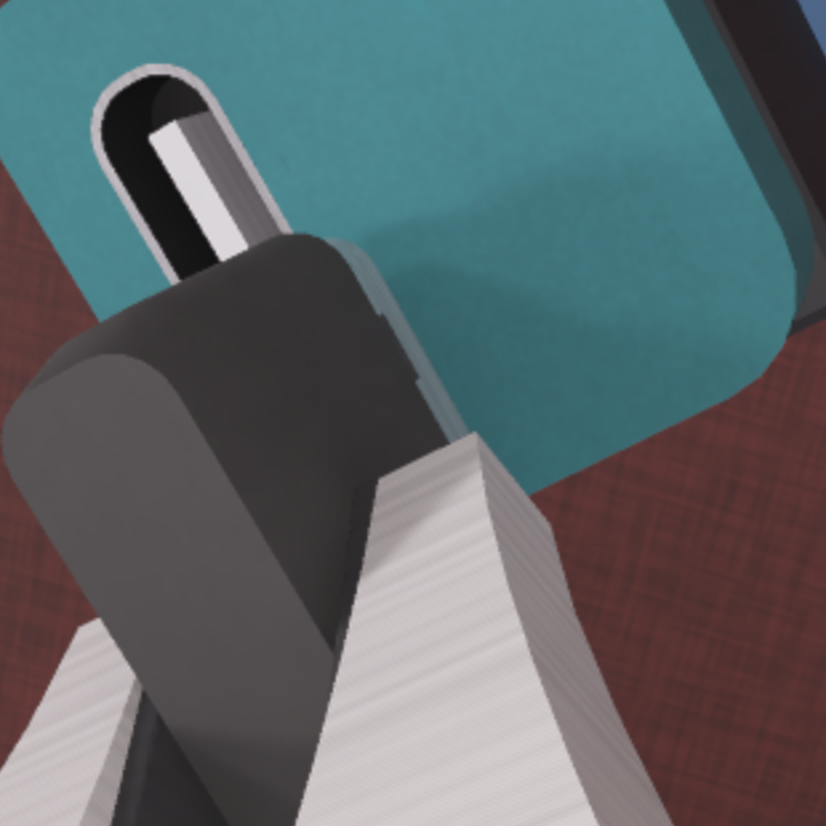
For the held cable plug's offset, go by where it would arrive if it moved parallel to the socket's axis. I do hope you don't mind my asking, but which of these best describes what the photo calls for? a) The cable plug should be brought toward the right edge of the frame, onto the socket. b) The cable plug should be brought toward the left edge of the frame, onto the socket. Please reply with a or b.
b
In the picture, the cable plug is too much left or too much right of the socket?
Too much right
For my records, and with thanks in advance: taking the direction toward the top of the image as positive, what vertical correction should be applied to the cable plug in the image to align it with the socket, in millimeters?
+9.4 mm
